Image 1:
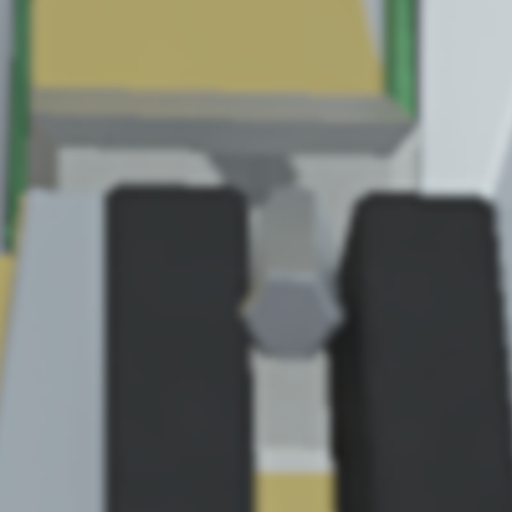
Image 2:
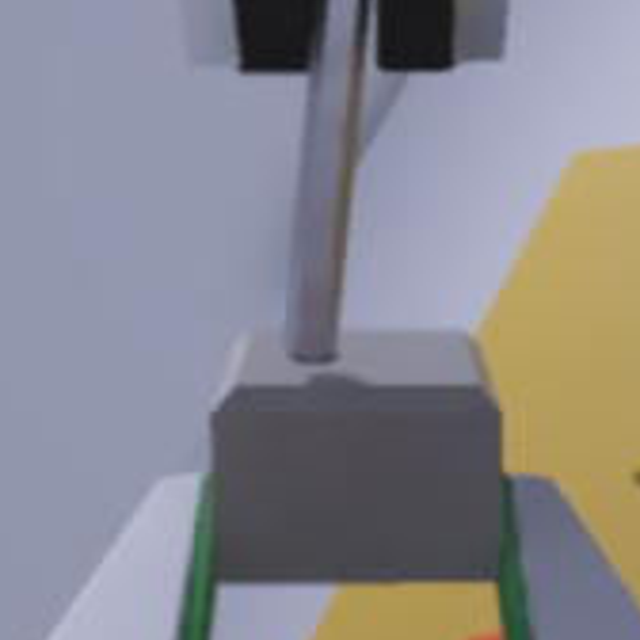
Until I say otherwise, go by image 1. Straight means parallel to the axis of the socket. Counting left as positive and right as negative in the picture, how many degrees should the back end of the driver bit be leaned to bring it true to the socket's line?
-6°
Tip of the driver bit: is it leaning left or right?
Right.
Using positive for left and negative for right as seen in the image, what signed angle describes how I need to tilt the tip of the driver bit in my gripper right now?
6°
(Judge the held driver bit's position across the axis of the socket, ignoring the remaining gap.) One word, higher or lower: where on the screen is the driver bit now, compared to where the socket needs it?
higher
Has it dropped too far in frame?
No
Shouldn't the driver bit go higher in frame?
No
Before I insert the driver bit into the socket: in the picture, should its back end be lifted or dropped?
Dropped
